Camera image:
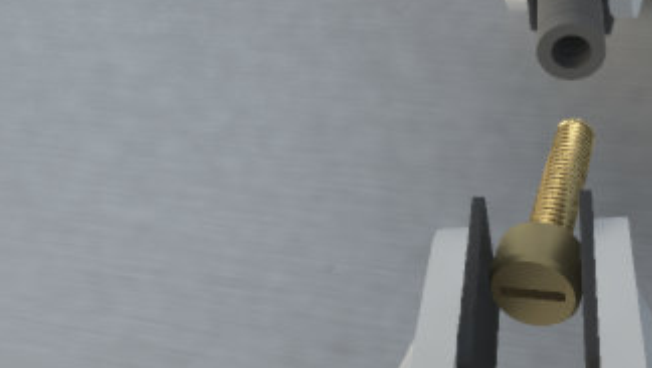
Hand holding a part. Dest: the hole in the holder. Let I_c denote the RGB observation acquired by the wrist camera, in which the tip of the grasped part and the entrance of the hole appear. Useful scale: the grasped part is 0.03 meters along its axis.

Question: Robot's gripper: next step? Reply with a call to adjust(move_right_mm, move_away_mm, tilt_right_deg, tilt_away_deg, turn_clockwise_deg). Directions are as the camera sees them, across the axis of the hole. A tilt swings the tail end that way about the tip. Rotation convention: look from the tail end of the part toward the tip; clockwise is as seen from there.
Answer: adjust(-0.3, -3.1, 11, 3, 0)
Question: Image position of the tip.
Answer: [576, 134]
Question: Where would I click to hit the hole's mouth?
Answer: [571, 52]
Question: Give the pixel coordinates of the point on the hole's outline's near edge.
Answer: [570, 35]
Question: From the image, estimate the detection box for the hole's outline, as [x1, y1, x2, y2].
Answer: [550, 35, 591, 68]
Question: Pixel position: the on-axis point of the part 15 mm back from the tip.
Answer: [556, 206]
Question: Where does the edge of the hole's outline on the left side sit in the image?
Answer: [550, 52]
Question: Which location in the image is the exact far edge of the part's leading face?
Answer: [576, 150]
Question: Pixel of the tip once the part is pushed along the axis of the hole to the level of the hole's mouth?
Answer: [573, 67]
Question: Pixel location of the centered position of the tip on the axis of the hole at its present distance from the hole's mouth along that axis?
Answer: [573, 117]
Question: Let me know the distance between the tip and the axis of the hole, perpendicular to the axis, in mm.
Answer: 3.1
